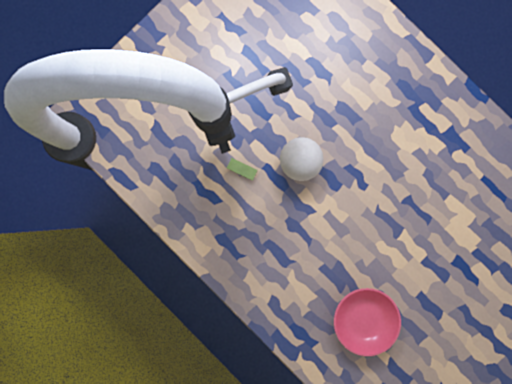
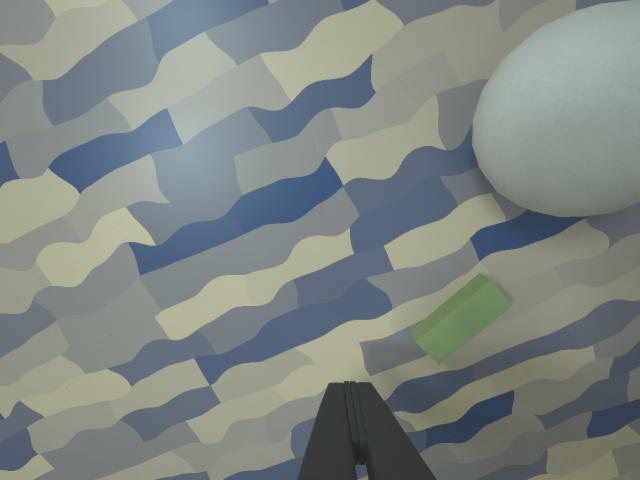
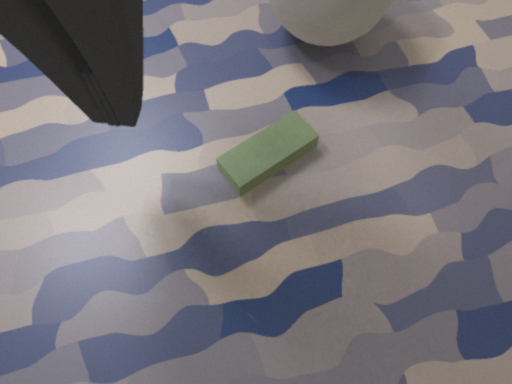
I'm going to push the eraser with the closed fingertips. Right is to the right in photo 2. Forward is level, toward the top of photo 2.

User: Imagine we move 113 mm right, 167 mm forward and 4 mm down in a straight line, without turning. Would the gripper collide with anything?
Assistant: Yes.
